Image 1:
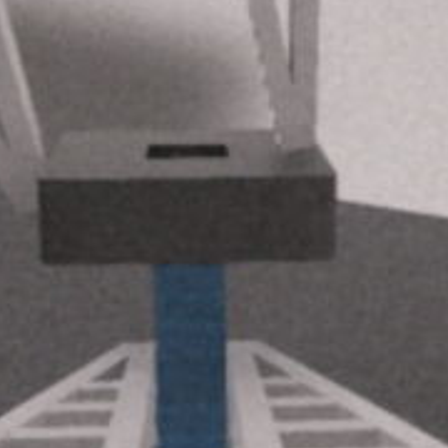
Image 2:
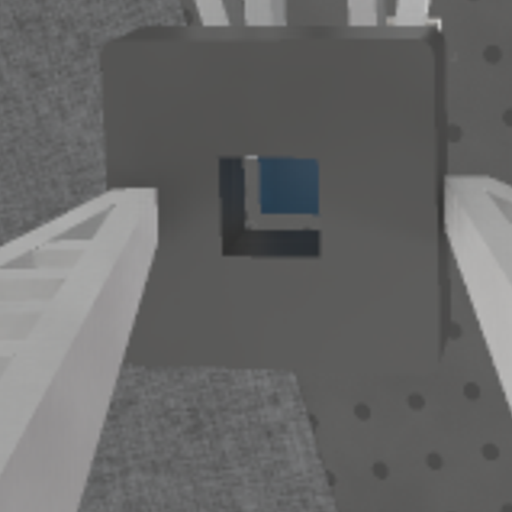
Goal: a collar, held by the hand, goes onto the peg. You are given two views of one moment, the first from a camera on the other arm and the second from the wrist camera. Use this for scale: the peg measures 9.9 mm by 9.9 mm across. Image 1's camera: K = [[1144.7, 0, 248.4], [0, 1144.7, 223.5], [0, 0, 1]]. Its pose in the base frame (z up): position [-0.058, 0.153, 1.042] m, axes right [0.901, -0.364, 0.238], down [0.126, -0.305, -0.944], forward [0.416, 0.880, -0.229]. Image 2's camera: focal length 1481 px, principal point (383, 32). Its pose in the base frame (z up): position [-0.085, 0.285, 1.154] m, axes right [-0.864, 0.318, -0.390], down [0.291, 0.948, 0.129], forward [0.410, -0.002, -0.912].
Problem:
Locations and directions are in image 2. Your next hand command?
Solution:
It's lined up and straight, so slide it straight on.
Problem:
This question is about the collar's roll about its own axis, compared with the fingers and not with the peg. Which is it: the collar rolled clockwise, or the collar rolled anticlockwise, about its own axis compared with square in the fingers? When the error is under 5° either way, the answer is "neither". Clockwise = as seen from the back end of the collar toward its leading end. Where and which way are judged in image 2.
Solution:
neither
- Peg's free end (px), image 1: (189, 258)
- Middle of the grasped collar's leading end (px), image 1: (188, 227)
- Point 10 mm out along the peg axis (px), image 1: (188, 188)
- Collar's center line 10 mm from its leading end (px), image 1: (187, 157)
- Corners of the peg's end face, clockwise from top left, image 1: (155, 249), (223, 248), (225, 267), (153, 268)
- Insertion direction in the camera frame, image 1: [0.00, 0.97, 0.24]
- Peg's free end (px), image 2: (298, 174)
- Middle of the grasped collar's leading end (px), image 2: (290, 183)
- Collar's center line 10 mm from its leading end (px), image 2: (271, 205)
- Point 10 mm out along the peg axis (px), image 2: (280, 195)
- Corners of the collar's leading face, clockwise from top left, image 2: (130, 26), (445, 25), (451, 341), (146, 332)
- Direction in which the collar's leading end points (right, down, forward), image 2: [0.16, -0.14, 0.98]
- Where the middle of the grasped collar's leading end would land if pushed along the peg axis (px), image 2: (298, 174)
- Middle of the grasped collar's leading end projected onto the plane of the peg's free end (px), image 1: (189, 258)
